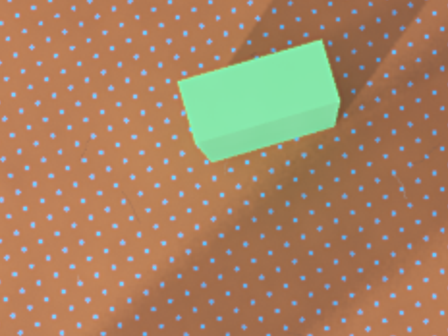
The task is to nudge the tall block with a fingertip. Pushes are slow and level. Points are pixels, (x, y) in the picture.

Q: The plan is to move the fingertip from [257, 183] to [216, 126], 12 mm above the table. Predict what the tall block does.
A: It slides, and turns clockwise by about 40° (seen from above).
